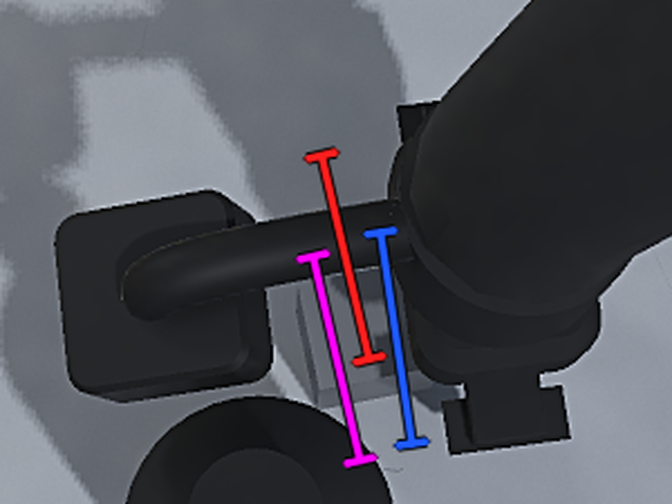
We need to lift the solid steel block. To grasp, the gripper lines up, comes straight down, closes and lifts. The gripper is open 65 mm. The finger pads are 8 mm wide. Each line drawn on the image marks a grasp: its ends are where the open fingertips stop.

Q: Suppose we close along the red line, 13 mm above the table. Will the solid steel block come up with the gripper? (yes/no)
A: no
